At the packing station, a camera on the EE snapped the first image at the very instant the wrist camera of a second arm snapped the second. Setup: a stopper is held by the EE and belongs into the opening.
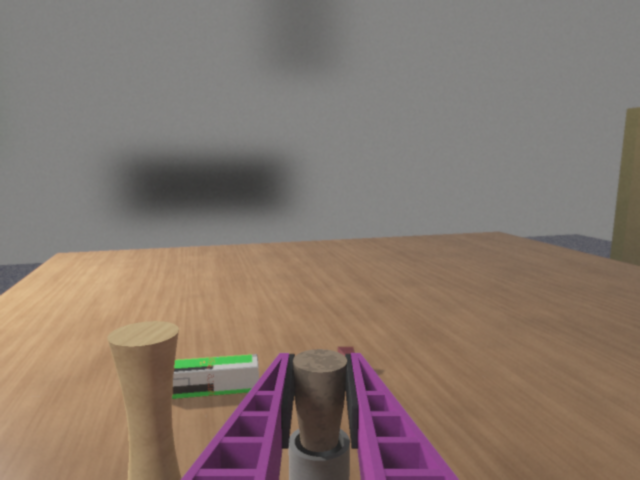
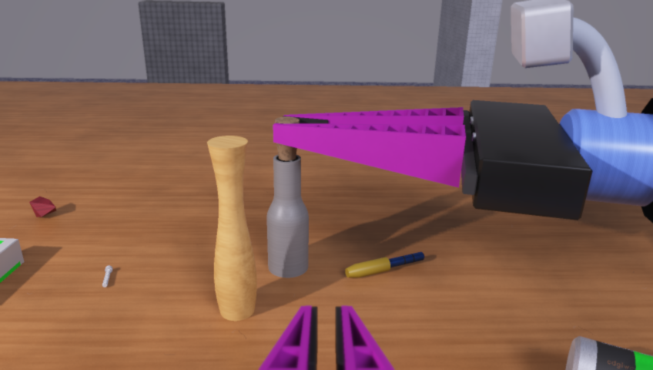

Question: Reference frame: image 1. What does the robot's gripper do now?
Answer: It's lined up and straight, so push it straight in.
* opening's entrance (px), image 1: [319, 441]
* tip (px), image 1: [319, 440]
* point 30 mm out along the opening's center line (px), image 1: [319, 344]
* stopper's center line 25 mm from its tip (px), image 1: [320, 360]
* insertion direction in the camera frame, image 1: [0.00, 0.98, 0.18]
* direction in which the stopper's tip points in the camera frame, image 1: [-0.01, 0.98, 0.18]
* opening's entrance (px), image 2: [287, 158]
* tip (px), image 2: [287, 157]
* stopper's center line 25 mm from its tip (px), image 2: [286, 120]
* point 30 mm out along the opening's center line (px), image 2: [286, 112]
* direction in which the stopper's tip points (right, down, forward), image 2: [-0.02, 0.92, 0.39]
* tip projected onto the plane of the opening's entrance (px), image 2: [287, 158]
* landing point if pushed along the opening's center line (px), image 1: [319, 441]
